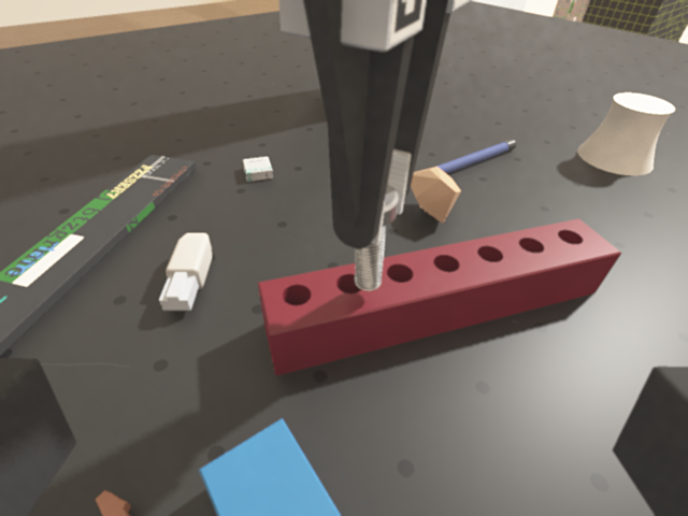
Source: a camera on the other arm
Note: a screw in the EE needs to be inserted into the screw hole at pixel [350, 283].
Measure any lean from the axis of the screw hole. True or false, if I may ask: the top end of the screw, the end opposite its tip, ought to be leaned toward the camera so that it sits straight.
False
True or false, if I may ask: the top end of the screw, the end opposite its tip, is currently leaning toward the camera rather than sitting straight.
True
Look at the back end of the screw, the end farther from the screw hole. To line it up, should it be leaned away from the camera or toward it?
Away
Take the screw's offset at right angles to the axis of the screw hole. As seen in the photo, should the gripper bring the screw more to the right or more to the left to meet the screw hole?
It should bring it more to the left.
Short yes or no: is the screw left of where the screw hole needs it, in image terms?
No
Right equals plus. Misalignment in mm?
6.7 mm
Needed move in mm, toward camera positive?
-3.7 mm
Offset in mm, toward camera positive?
3.7 mm
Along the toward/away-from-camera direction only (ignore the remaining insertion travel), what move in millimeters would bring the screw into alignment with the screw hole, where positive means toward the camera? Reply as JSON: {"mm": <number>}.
{"mm": -3.7}
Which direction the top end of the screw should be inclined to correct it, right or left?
It should be inclined to the right.
